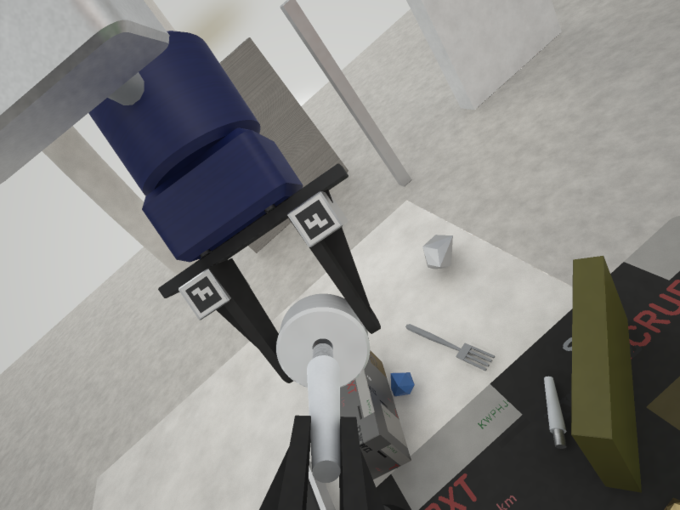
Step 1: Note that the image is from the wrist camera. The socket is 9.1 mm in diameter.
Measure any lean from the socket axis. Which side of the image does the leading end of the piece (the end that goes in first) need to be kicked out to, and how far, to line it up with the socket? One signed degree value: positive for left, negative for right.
-2.5°
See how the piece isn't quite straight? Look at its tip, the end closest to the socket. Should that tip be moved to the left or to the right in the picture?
Right
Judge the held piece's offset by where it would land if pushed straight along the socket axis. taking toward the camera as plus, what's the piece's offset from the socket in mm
+5 mm
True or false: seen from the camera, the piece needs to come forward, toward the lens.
False
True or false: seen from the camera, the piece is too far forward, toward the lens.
True
